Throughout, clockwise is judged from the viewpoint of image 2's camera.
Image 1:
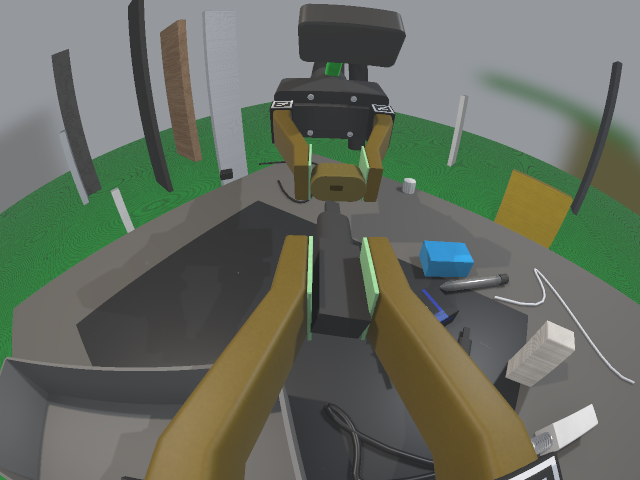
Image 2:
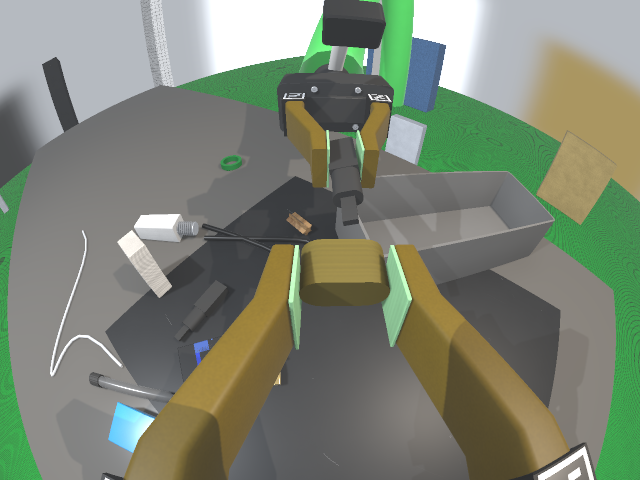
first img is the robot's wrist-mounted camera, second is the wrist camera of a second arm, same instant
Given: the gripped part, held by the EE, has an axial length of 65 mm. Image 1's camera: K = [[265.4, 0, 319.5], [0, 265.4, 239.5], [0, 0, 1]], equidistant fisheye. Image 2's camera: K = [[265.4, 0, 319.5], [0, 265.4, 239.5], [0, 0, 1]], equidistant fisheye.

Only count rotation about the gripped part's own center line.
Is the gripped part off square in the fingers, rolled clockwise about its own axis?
no

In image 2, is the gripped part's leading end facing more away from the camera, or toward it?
toward
